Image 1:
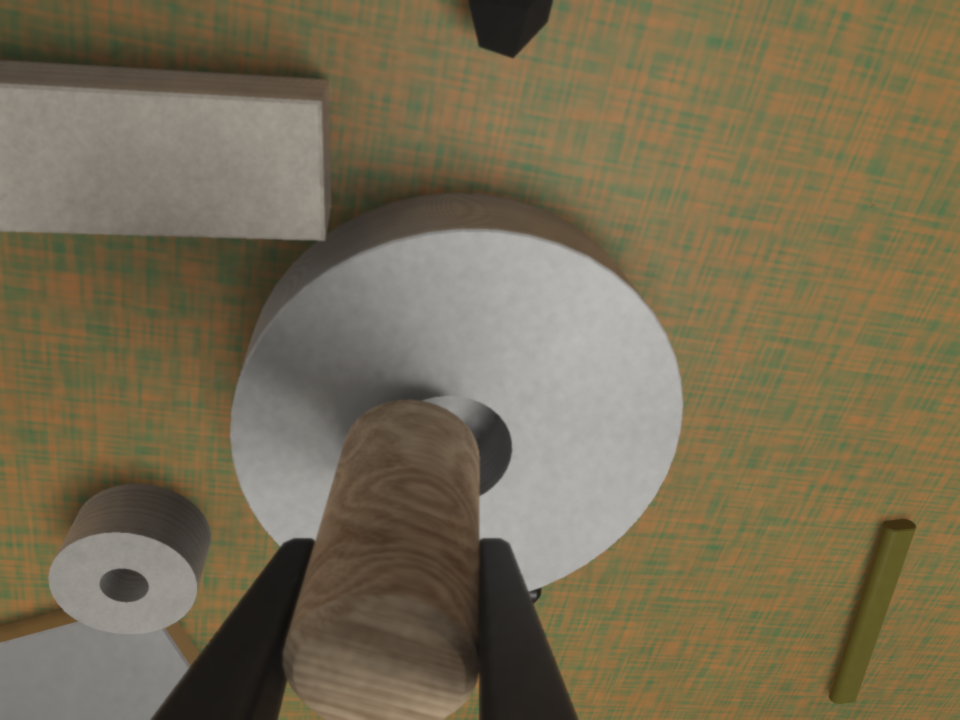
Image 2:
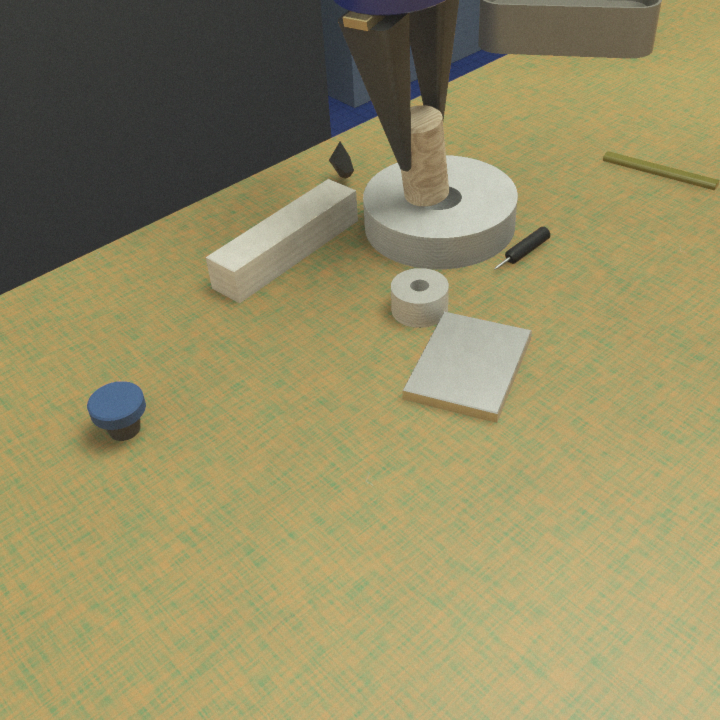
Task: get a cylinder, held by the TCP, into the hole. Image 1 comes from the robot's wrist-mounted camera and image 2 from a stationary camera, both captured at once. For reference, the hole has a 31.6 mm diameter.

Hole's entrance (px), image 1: x=445, y=453
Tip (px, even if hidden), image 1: x=412, y=453
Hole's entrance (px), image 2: x=438, y=197
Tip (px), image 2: x=426, y=194
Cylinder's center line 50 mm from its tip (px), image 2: x=419, y=130
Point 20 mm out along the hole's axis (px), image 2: x=438, y=171
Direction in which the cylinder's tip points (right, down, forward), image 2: [0.15, 0.67, 0.72]
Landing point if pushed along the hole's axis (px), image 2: x=426, y=200
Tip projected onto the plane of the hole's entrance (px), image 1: x=411, y=440
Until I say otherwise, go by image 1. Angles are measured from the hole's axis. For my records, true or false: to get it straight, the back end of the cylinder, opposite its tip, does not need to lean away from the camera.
False
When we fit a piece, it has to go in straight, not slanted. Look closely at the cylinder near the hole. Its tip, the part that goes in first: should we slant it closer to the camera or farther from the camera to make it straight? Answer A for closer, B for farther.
A
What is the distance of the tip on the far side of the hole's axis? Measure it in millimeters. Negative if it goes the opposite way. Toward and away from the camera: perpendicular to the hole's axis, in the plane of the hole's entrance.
-4.8
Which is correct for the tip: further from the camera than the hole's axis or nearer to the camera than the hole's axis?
Nearer
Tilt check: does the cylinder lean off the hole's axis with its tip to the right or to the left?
Right
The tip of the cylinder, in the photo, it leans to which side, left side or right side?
right
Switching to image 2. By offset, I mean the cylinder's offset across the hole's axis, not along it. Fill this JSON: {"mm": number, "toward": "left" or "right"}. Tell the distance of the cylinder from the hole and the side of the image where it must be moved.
{"mm": 7.9, "toward": "right"}
